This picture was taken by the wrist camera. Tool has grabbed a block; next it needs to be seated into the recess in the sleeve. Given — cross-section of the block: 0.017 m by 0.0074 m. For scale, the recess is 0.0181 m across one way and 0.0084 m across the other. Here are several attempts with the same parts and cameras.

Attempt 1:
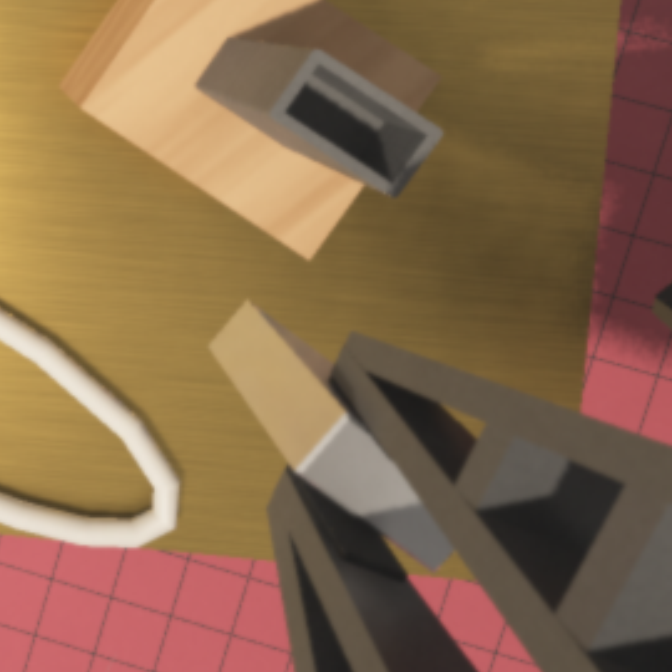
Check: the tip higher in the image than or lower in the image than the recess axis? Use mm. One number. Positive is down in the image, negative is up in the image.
26.0
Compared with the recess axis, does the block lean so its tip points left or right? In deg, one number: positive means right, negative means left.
-4
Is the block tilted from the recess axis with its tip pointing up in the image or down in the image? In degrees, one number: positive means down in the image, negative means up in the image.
-5
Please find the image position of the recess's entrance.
(355, 123)
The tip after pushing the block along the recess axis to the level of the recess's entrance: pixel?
(230, 302)
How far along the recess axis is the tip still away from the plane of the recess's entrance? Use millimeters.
24.7 mm

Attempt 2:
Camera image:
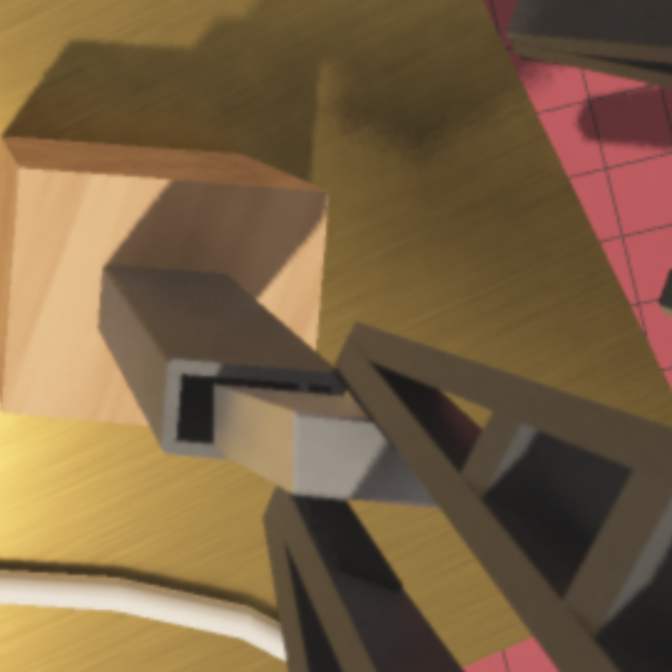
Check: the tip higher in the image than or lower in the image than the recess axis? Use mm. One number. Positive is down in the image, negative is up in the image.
0.3
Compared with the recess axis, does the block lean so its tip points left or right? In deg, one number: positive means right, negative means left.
0
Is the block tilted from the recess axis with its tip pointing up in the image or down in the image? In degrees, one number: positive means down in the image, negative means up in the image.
14
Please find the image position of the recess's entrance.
(253, 413)
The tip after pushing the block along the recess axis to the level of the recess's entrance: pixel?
(279, 416)
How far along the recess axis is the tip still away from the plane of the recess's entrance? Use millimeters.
2.0 mm

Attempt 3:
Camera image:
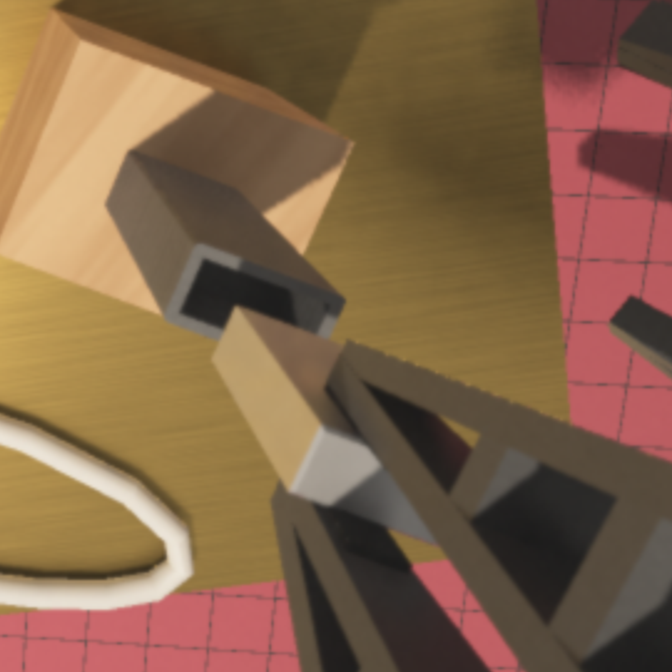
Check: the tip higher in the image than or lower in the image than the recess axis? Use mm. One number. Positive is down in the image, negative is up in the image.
0.0
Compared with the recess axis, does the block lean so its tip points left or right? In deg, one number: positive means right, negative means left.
0
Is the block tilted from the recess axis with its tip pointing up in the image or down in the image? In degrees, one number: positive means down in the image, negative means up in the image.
0
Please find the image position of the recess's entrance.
(254, 309)
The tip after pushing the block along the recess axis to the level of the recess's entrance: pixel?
(254, 309)
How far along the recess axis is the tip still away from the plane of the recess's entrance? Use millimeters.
13.8 mm

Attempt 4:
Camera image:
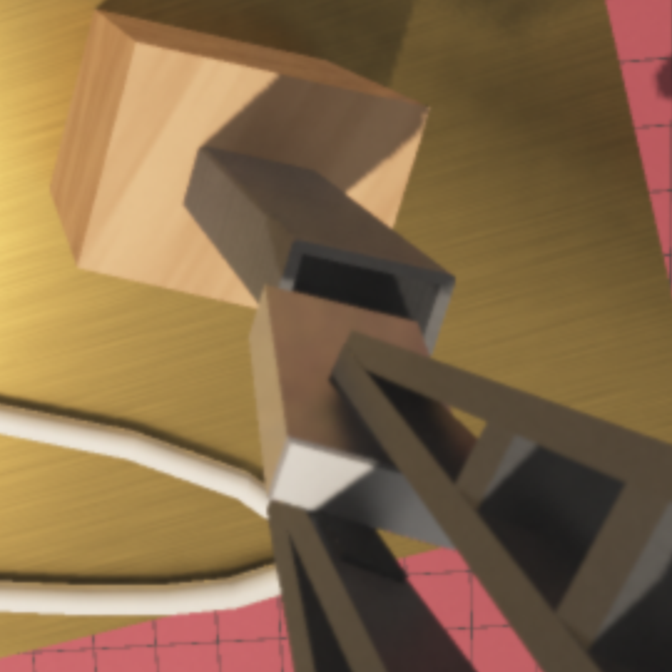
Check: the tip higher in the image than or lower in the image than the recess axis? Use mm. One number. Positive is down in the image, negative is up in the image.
-1.2
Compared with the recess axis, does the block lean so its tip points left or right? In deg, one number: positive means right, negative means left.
12
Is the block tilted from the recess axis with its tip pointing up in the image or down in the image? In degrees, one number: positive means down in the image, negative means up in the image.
-9
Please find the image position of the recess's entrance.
(362, 299)
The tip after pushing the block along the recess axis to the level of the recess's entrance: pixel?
(296, 289)
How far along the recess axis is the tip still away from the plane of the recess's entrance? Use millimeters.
11.9 mm

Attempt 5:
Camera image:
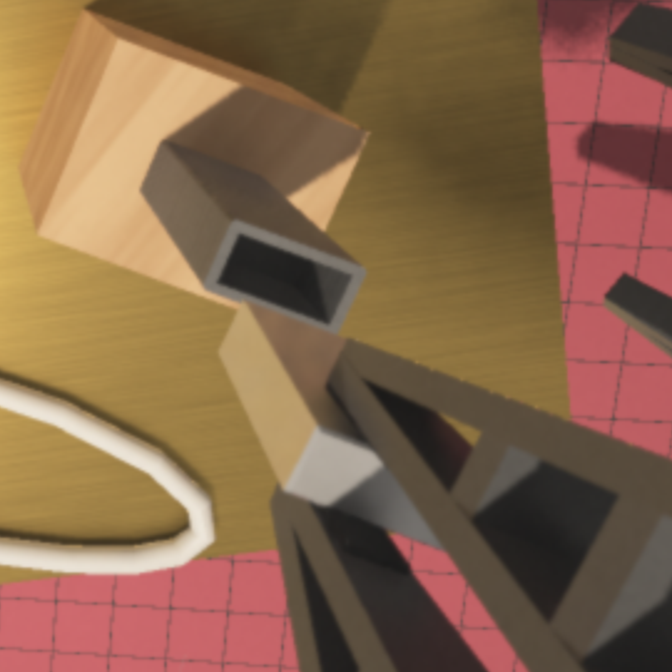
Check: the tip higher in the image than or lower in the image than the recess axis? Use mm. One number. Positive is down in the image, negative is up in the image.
-2.8
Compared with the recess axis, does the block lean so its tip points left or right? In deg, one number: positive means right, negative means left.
2
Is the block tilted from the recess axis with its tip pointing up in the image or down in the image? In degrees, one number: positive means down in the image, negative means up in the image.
-2
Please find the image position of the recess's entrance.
(284, 279)
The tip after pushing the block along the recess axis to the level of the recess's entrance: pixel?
(227, 259)
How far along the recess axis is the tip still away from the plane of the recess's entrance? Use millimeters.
30.3 mm
